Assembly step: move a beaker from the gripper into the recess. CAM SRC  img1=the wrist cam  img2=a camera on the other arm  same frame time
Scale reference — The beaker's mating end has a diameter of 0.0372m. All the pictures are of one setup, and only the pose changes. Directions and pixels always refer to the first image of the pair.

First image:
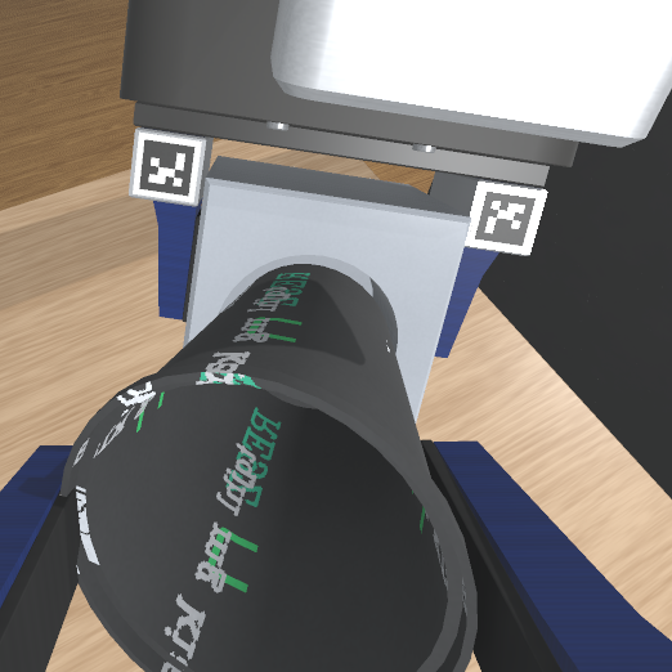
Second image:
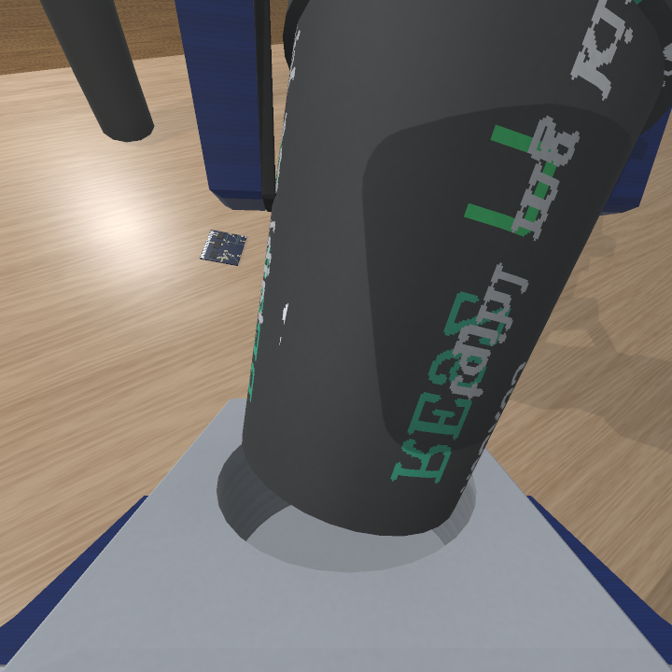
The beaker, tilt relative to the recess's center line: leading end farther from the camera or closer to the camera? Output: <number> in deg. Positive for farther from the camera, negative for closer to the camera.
+6

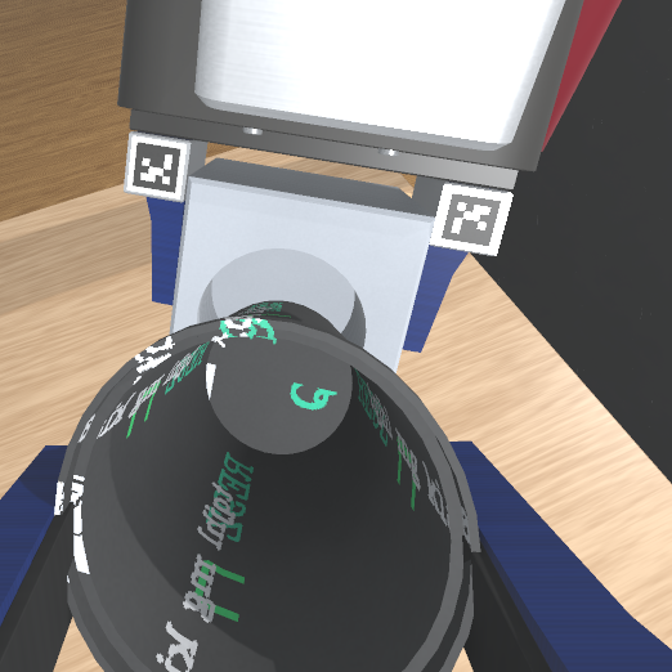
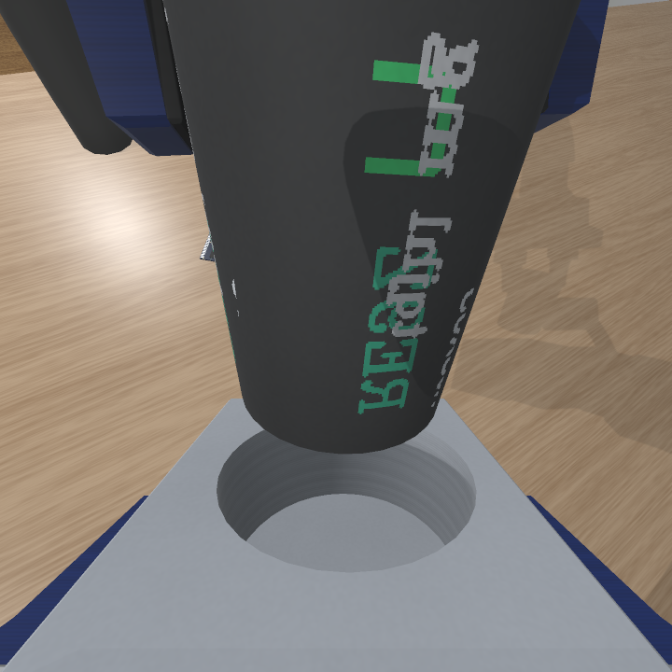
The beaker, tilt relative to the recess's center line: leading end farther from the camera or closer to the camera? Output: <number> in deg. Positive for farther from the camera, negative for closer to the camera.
+16
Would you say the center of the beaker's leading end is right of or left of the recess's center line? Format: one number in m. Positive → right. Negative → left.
+0.0004

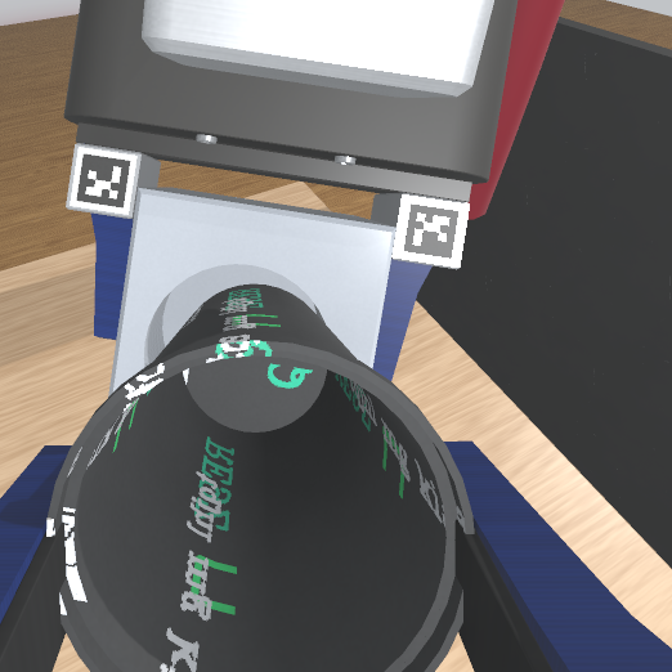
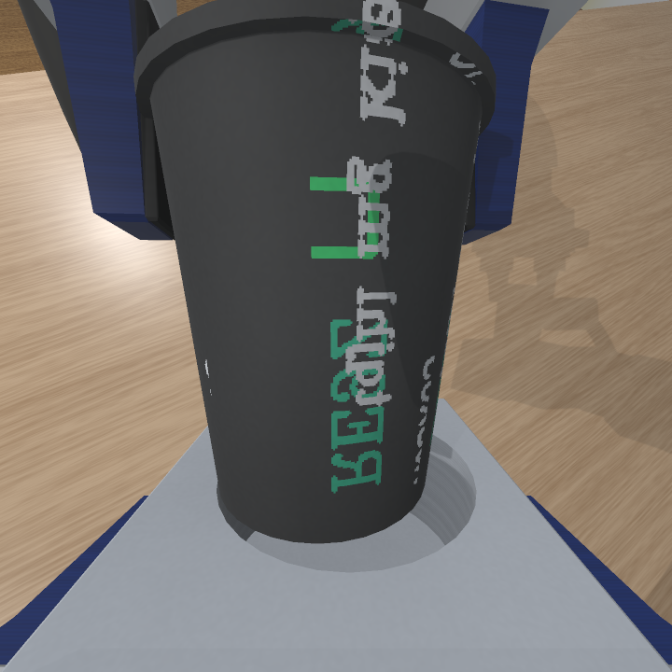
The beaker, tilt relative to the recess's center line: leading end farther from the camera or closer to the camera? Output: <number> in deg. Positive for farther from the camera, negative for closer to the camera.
0
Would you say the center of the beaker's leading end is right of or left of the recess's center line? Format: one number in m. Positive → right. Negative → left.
+0.0041

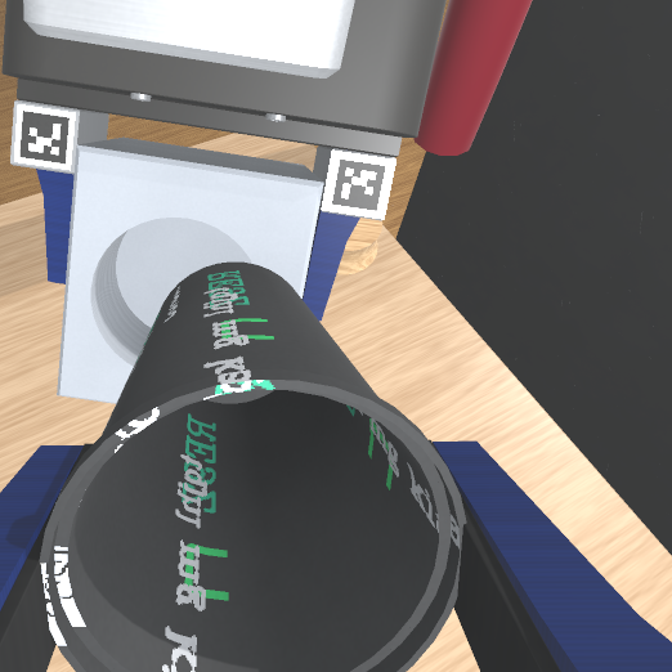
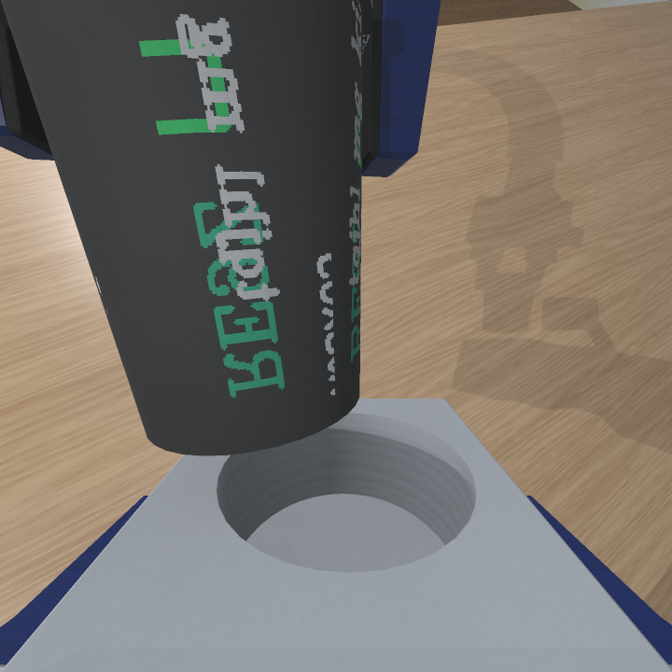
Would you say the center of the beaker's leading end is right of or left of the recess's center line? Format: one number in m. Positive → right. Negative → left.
+0.0159

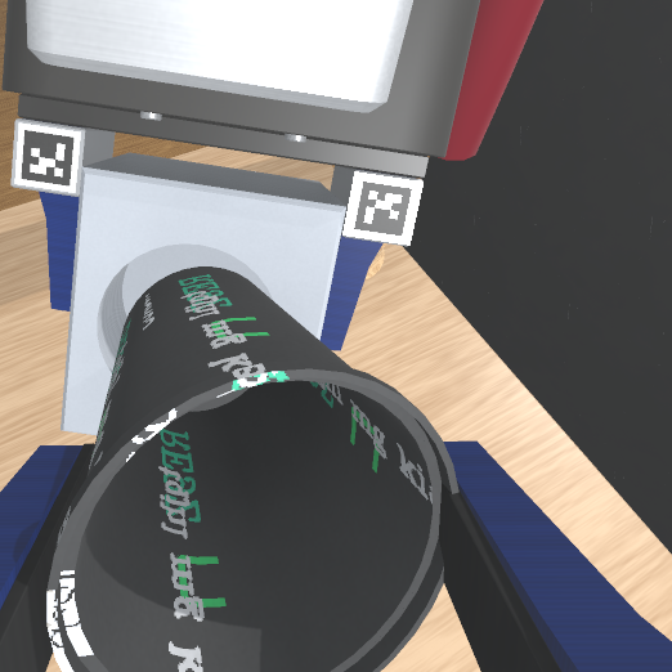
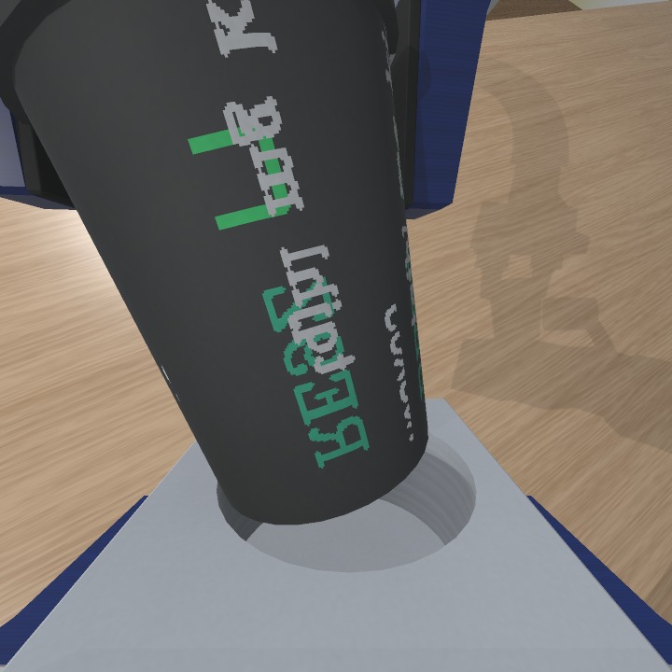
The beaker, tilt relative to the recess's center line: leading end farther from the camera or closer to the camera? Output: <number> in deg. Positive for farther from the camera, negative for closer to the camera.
+5
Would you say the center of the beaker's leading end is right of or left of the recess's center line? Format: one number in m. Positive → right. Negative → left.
+0.0036

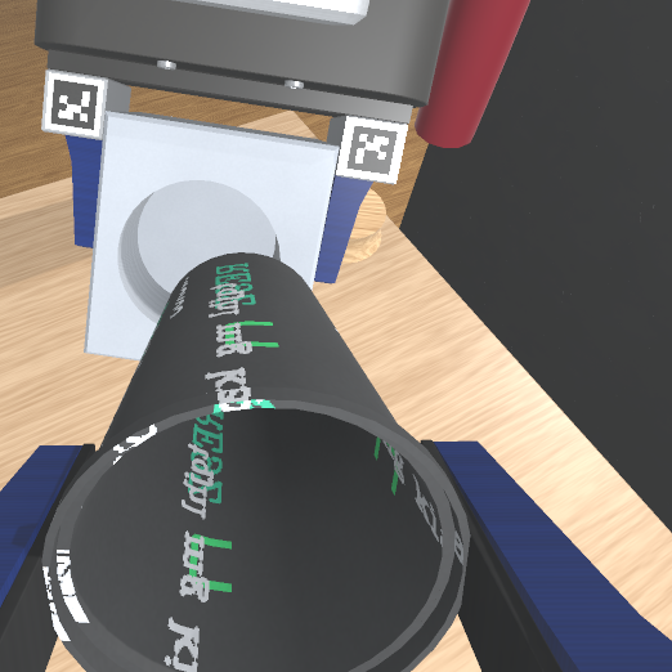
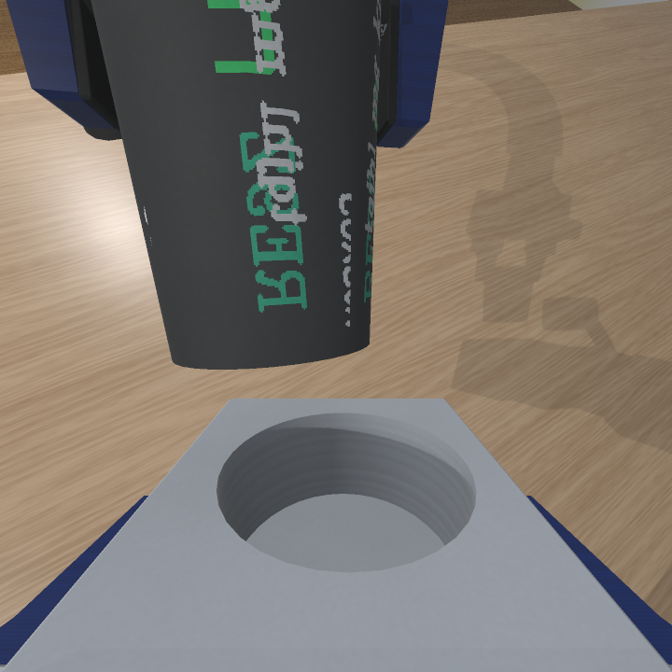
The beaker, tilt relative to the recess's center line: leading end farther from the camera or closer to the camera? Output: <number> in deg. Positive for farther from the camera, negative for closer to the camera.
-3
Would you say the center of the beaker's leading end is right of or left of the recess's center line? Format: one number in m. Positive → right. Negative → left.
+0.0139
